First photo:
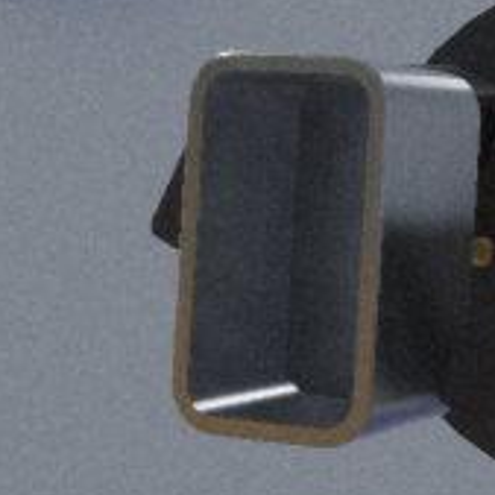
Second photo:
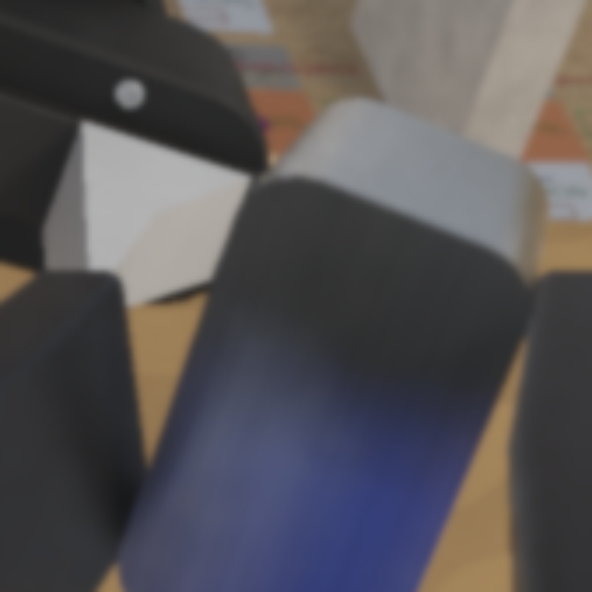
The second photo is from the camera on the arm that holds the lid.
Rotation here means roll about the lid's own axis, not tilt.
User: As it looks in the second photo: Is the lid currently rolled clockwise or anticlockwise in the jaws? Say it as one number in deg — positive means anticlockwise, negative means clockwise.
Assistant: -23
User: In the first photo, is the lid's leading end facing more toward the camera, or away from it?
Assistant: toward
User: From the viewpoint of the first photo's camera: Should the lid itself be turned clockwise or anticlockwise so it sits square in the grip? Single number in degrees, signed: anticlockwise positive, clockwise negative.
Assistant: -23
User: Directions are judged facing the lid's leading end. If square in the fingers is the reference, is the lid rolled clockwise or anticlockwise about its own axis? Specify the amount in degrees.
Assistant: anticlockwise, 23 deg
